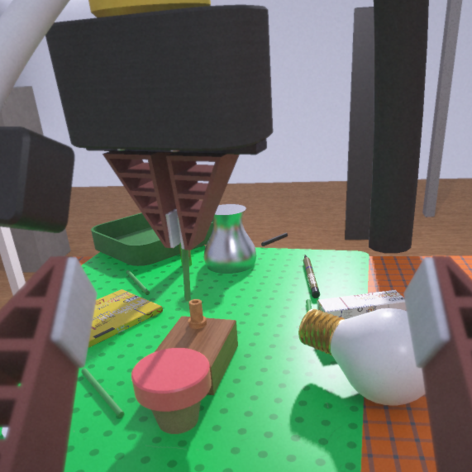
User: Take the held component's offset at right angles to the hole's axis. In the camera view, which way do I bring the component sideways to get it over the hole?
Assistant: To the right
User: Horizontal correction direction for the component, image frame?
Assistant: right
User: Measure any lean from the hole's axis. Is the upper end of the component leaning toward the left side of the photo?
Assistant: No
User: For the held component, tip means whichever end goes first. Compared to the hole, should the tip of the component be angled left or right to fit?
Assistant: Right.
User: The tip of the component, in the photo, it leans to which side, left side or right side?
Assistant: left
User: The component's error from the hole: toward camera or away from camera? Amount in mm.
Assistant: Toward camera, 5.8 mm.
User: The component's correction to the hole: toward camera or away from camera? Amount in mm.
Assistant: Away from camera, 5.8 mm.
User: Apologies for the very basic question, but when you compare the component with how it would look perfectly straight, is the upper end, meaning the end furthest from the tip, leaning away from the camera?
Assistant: No
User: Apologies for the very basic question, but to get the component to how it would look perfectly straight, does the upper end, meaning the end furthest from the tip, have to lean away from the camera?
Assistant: Yes
